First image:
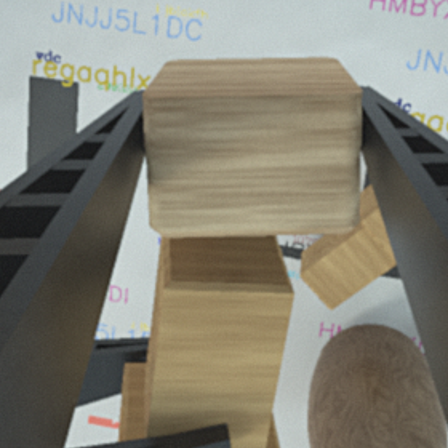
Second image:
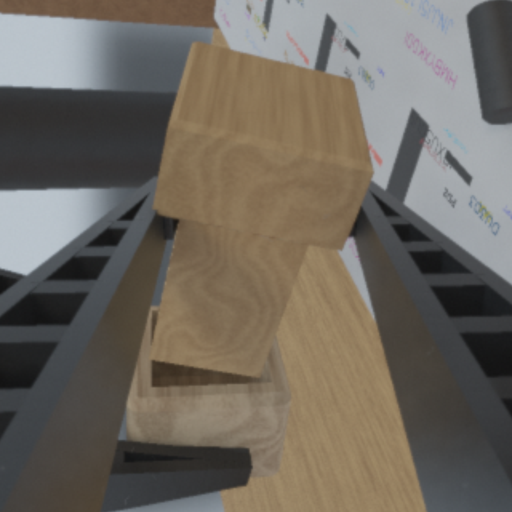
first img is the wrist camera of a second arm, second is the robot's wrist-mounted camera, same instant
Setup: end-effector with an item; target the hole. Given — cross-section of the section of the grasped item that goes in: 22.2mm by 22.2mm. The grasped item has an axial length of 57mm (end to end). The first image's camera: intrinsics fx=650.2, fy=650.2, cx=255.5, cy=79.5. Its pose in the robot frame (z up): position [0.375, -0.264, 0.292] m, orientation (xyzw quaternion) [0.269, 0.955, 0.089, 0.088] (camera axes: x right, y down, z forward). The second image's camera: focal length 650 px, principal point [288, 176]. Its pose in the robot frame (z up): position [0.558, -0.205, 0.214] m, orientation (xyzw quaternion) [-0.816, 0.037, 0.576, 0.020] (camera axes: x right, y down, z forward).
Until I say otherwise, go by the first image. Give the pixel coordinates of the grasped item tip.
[224, 249]
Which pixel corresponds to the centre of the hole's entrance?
[257, 199]
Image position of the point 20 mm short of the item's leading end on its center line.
[211, 338]
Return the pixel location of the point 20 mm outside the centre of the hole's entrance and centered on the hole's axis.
[259, 299]
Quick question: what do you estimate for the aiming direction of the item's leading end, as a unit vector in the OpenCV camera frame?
[0.14, -0.94, -0.31]
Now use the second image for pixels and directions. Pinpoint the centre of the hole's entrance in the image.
[208, 344]
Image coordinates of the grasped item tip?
[209, 329]
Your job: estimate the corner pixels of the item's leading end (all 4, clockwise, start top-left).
[168, 287], [256, 304], [253, 376], [154, 359]
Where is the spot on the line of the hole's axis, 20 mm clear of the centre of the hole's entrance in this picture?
[214, 270]
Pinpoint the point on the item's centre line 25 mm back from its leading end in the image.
[234, 241]
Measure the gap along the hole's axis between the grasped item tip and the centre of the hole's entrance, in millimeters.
9
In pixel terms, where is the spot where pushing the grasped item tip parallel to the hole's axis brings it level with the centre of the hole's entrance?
[206, 363]
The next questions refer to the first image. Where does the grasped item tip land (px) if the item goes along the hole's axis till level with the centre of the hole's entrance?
[223, 201]
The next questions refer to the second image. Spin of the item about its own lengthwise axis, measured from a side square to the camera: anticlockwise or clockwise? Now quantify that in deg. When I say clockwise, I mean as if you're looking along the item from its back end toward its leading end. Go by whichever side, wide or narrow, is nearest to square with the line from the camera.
7 deg anticlockwise
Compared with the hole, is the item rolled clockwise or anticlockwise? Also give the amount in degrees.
8 deg clockwise
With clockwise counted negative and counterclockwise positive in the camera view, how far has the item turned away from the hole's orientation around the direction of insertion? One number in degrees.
-8°
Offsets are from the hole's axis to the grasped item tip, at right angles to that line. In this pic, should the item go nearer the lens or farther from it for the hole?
Farther
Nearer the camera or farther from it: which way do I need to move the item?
Farther from it.
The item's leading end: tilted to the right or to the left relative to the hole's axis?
Left
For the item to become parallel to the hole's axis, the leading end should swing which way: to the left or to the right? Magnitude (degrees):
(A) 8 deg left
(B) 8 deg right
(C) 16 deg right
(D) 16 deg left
B
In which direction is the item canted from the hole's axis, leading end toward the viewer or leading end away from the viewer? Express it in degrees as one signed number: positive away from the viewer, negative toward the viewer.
+8
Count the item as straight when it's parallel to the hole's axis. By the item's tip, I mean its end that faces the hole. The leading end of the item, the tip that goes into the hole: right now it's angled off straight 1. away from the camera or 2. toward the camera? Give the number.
1
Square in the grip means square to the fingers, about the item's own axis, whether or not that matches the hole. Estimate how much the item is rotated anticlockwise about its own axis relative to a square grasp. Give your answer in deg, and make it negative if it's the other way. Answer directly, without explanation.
-2
